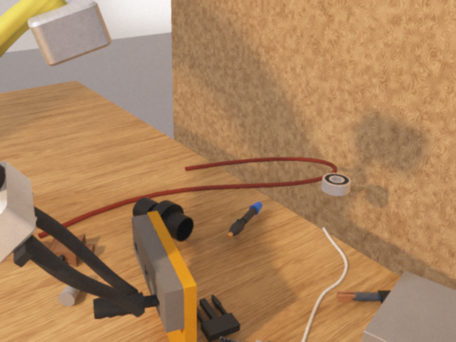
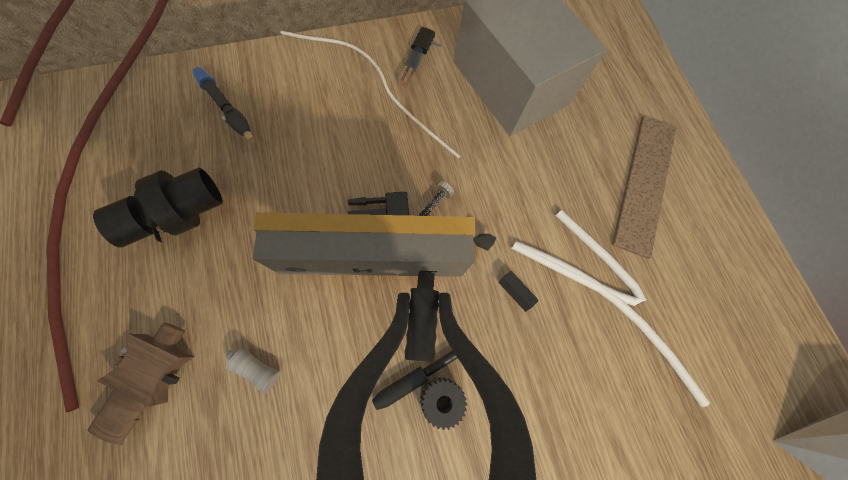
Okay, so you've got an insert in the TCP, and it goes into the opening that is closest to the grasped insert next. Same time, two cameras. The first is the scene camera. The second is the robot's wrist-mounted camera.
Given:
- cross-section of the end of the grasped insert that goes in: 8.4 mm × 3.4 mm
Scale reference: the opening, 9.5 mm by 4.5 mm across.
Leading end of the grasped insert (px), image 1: (156, 300)
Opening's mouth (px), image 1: (158, 300)
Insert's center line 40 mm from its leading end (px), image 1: (102, 307)
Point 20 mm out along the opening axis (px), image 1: (131, 307)
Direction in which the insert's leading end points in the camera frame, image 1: [0.95, -0.06, 0.30]
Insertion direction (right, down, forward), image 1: [0.93, -0.15, 0.35]
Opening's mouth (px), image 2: (428, 271)
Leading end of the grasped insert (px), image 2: (426, 272)
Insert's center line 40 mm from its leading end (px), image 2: (420, 348)
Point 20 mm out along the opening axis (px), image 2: (428, 308)
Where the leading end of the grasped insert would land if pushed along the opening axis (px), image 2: (426, 271)
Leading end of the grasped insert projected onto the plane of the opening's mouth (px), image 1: (157, 300)

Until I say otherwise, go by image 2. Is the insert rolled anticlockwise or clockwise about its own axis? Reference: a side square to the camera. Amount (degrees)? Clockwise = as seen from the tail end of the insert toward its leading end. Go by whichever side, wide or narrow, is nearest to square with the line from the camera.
Unclear from this view: somewhere between 32 degrees clockwise and 1 degree clockwise. A closer look or another angle would help.

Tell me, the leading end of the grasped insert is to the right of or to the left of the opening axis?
Left

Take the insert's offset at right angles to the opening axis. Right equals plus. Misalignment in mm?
-1 mm

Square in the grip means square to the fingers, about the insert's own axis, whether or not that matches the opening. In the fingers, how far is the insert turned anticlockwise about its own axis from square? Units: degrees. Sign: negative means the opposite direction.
-22

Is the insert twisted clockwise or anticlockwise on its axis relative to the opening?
Clockwise

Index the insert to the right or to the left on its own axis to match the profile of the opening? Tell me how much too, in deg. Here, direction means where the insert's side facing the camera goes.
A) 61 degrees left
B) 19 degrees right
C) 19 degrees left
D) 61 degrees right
C

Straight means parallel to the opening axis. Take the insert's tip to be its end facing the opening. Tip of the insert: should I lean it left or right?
Left.

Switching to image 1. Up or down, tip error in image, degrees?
Down 6°

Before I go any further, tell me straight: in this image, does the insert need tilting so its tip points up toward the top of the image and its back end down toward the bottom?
Yes
